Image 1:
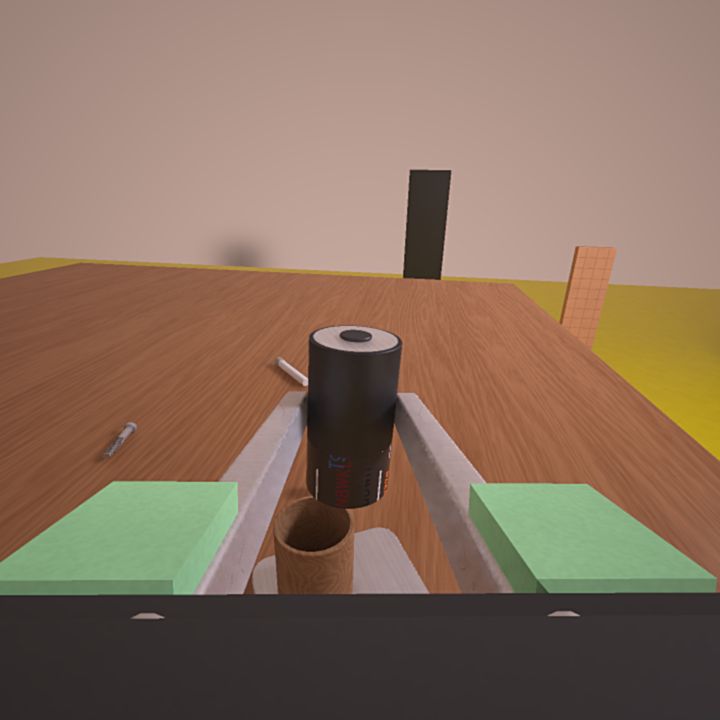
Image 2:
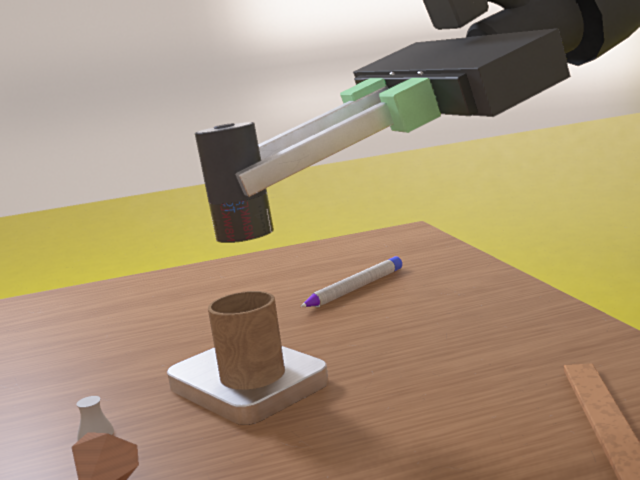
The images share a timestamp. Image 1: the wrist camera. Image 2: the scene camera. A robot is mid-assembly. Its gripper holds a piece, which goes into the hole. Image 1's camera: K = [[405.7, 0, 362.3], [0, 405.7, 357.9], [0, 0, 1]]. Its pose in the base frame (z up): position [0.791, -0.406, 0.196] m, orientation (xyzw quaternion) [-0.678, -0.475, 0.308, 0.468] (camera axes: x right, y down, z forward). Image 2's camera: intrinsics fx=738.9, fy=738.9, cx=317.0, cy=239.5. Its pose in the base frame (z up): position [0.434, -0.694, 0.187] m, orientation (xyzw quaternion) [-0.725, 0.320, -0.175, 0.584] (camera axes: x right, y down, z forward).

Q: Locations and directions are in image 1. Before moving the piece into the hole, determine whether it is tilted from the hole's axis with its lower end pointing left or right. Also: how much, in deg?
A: 2° left

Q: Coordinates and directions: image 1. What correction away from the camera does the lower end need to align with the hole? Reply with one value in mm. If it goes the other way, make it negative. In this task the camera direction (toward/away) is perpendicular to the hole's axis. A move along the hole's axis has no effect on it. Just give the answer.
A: 12.7

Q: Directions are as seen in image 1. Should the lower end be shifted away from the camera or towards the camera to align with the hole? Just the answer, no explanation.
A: Away

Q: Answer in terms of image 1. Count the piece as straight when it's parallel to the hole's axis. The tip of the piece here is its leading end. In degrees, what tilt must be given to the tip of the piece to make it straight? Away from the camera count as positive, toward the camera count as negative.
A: +2°

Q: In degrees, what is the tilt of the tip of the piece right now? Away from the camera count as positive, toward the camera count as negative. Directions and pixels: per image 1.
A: -2°
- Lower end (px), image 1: (347, 481)
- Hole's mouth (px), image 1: (314, 522)
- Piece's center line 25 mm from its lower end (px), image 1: (350, 427)
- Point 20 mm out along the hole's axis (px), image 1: (313, 487)
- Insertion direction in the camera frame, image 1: [-0.03, 0.93, 0.37]
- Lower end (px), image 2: (245, 235)
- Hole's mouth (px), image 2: (241, 302)
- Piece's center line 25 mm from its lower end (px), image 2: (236, 191)
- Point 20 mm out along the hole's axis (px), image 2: (235, 267)
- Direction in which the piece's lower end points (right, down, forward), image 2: [0.16, 0.96, 0.23]
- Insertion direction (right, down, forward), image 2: [0.12, 0.96, 0.26]
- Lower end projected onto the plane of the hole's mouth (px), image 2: (253, 290)
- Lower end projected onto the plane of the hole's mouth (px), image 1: (346, 543)
